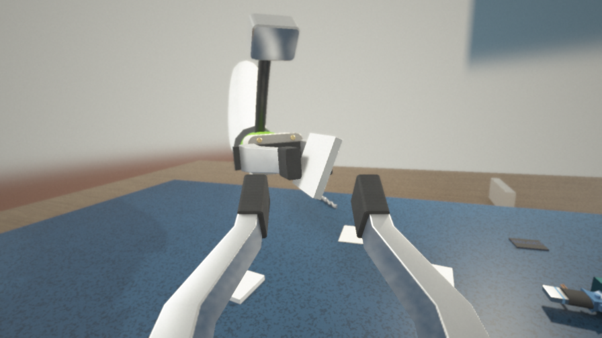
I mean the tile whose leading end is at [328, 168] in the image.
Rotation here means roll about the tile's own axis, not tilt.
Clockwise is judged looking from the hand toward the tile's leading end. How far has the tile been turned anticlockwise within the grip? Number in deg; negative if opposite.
24
